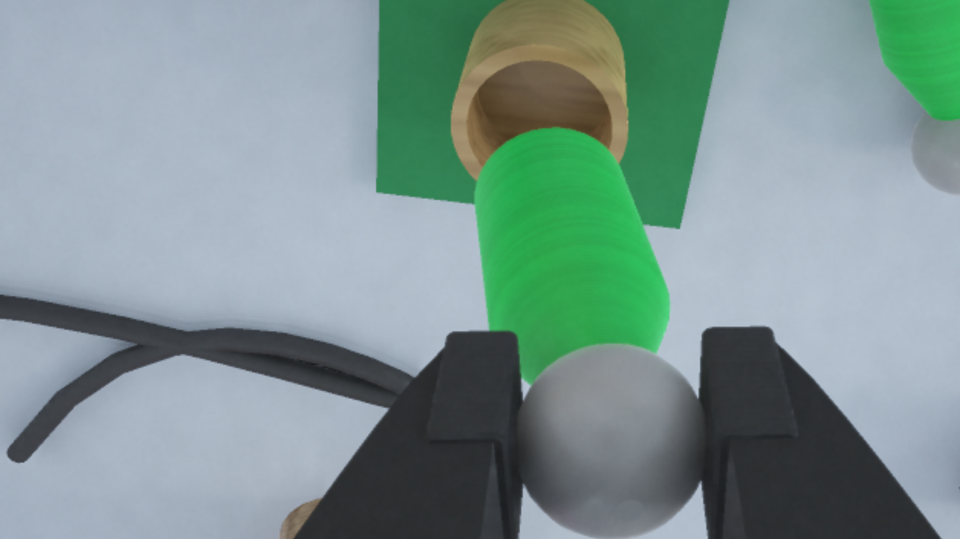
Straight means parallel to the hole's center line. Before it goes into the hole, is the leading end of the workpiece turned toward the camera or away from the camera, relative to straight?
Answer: away
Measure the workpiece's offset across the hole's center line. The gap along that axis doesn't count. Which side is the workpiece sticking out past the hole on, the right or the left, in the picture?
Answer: right
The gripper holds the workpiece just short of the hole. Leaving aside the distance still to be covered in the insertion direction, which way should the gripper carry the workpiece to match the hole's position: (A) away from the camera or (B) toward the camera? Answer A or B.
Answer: A
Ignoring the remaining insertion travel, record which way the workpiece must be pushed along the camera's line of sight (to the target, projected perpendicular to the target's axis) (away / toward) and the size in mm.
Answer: Away, 2.9 mm
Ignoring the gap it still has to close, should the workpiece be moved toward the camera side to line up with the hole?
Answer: No
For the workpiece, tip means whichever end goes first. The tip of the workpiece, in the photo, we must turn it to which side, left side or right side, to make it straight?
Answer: right
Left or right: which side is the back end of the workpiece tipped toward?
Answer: Right
